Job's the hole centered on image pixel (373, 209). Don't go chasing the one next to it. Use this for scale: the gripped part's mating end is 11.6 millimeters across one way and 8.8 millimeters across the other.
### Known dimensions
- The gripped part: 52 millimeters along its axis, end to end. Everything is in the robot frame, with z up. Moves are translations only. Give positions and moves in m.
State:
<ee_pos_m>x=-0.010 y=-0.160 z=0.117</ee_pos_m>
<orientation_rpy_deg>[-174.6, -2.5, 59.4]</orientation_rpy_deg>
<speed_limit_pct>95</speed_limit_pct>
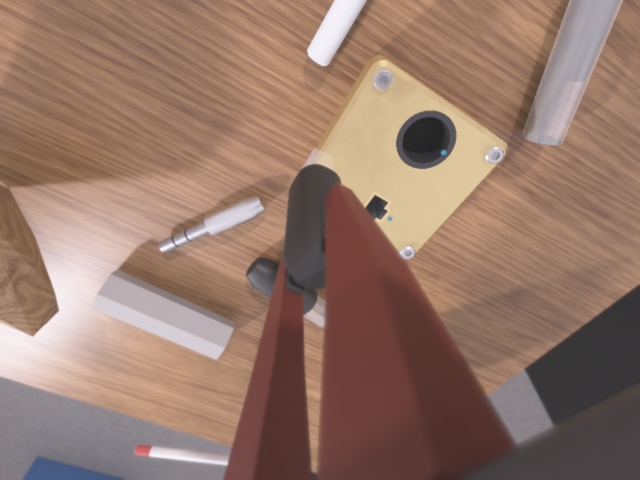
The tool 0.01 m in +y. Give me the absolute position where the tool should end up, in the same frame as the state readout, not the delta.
x=-0.010 y=-0.150 z=0.117

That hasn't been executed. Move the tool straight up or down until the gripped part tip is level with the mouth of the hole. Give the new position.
x=-0.010 y=-0.160 z=0.097
